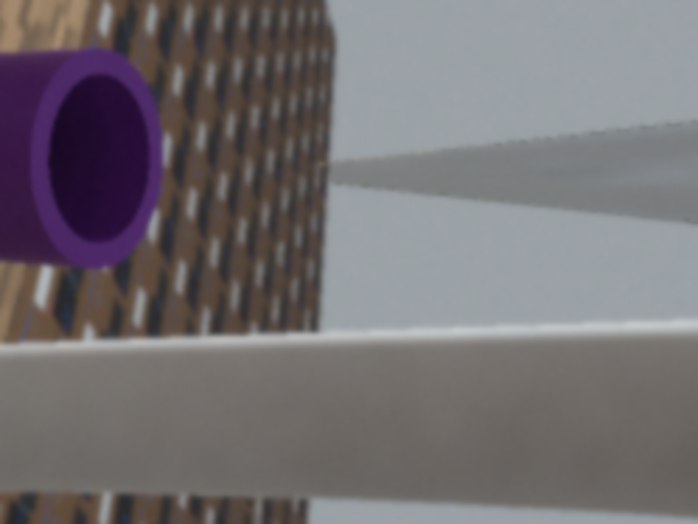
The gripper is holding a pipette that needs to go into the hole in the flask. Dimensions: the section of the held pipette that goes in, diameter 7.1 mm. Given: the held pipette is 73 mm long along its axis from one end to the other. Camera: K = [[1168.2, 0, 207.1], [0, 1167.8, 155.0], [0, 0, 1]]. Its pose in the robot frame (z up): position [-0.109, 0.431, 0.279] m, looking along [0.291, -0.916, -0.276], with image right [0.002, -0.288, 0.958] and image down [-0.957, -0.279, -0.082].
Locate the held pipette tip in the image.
(317, 172)
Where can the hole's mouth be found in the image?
(102, 158)
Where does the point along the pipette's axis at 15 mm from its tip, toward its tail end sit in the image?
(500, 172)
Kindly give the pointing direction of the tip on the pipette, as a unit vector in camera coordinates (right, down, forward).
[-0.76, 0.01, 0.65]
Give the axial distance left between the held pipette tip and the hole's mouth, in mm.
18.6
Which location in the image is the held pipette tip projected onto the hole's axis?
(305, 162)
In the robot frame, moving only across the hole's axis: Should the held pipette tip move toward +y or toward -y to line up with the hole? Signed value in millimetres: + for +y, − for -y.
+2.2
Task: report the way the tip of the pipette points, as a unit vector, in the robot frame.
[0.18, -0.38, -0.91]
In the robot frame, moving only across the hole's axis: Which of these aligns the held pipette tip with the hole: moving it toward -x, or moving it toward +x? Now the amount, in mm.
0.3 mm +x
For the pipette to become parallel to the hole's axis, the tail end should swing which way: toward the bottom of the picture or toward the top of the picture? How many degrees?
1° down
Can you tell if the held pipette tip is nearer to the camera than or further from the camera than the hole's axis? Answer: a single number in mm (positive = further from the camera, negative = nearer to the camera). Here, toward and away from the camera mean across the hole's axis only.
+2.2
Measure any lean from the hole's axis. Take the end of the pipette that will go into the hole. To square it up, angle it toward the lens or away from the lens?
Toward the lens
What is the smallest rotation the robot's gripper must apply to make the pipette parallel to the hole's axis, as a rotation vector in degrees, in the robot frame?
[9, 1, 1]
